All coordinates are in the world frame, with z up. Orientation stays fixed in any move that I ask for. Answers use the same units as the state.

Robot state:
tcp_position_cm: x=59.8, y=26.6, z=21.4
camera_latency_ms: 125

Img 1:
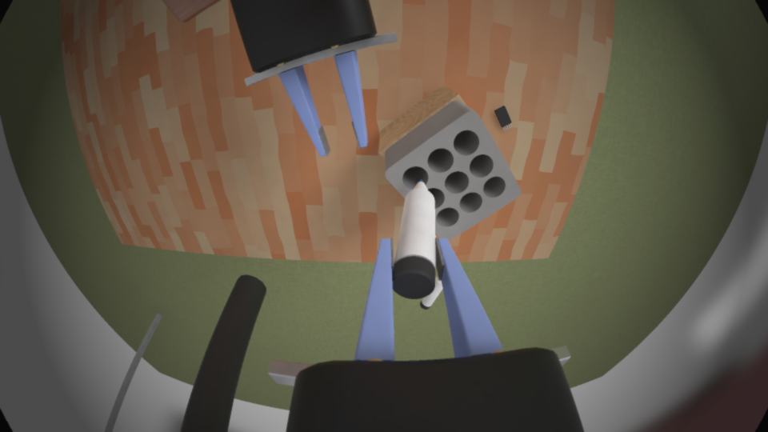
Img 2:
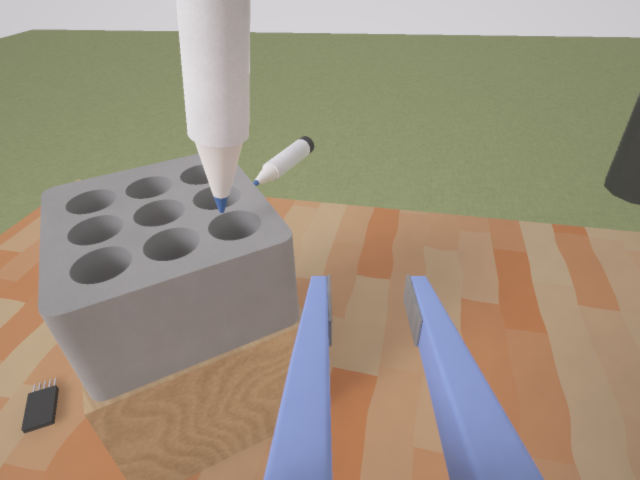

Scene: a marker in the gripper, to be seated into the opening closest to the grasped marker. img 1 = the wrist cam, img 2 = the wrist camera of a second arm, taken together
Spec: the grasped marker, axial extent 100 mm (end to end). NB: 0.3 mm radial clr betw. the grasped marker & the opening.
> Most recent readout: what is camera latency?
125 ms

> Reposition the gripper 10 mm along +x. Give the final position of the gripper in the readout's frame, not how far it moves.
x=60.8, y=26.6, z=21.4

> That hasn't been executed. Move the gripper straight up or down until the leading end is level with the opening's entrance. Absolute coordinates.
x=59.8, y=26.6, z=20.8
